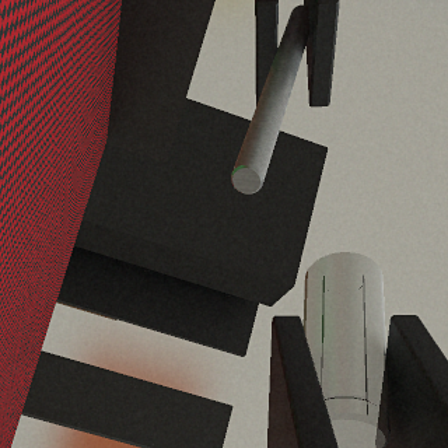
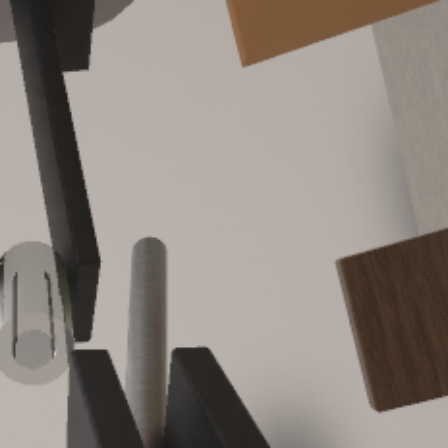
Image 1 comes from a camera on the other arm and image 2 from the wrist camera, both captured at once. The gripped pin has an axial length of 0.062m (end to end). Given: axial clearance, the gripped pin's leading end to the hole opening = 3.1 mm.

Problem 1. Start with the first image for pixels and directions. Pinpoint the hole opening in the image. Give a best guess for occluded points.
(343, 279)

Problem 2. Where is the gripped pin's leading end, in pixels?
(246, 180)

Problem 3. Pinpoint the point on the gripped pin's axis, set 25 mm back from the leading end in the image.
(273, 101)

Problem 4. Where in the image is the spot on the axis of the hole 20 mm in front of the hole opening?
(343, 196)

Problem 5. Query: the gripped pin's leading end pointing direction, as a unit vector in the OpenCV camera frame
[-0.22, 0.72, -0.66]

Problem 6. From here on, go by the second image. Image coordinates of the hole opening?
(33, 349)

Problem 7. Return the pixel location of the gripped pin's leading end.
(149, 251)

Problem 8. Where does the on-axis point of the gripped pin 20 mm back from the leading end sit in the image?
(147, 330)

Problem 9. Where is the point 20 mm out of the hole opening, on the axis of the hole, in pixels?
(36, 416)

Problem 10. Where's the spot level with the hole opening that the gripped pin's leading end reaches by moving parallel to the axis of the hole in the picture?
(146, 243)

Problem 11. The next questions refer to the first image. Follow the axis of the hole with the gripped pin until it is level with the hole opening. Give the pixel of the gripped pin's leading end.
(244, 195)

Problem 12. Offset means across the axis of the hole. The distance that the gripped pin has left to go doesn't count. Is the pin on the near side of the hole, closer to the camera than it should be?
Yes

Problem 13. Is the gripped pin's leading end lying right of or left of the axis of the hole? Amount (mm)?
15.6 mm left

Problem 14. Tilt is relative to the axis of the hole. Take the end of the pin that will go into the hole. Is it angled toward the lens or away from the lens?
Toward the lens
